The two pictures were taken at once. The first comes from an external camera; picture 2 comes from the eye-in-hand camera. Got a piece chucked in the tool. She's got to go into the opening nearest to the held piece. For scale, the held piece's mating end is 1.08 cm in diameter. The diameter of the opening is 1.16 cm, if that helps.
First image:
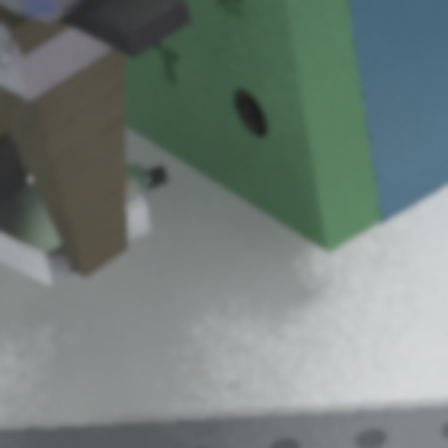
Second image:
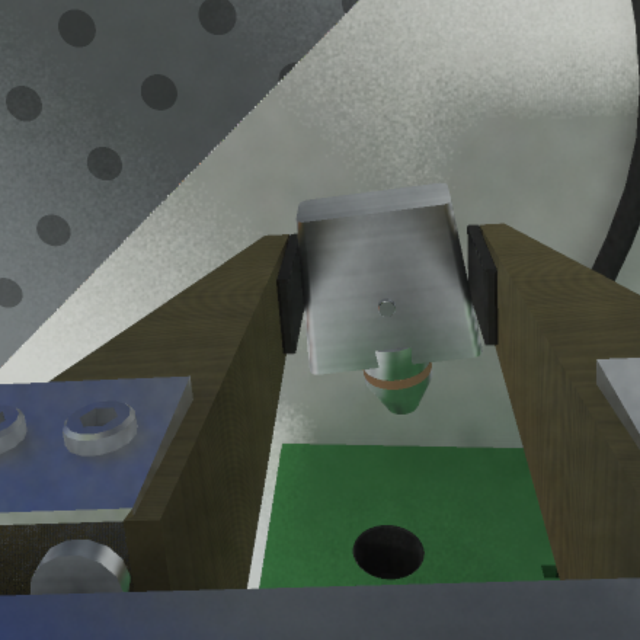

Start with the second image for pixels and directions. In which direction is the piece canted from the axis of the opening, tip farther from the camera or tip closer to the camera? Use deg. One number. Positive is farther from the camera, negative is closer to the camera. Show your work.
If it were straight, the piece would be seen about 55° from end-on
It's seen about 52° from end-on
Its back end leans 55 - 52 = 3° closer to the camera, so its tip points farther from the camera
=> 3
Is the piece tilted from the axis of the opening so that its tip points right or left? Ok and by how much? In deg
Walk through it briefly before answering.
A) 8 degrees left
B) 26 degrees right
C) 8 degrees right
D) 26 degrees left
Tip at x=402, y=404
30 mm back along its center line: x=378, y=238
If it were straight, that would be at x=408, y=232
The difference has a component of 30.0 px left
At about 6.79 px/mm, that's 30.0 / 6.79 = 4.4 mm
Its back end leans asin(4.4 / 30) = 8° that way, so its tip points right
=> C
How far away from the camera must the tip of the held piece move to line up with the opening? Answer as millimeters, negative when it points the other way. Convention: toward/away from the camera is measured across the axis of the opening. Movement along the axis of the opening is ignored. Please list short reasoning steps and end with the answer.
The second image: tip at x=402, y=404, opening at x=388, y=551
The first image: tip at x=141, y=174, opening at x=250, y=113
Let g be the gap along the axis, d the offset away from the second image's camera, and s the offset to the right in the second image
s ≈ 1.7 mm
In the second image it looks 21.8 mm out along the axis: 0.72 g + 0.7 d - 0.01 s = 21.8
In the first image it looks 0.6 mm across the axis (down is positive): 0.77 d - 0.64 s = 0.6
Solving: g = 28.2 mm, d = 2.2 mm
=> -2.2
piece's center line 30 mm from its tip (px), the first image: x=34, y=239
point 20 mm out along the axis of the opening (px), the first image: x=176, y=152
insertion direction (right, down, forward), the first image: [0.68, -0.44, 0.59]
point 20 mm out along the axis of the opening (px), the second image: x=391, y=454
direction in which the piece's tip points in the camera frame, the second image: [0.15, 0.91, 0.39]
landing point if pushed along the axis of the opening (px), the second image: x=398, y=542
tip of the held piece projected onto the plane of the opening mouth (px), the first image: x=247, y=118
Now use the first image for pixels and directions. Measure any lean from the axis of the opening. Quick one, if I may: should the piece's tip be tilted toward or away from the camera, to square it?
Toward
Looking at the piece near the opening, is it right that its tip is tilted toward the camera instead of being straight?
No
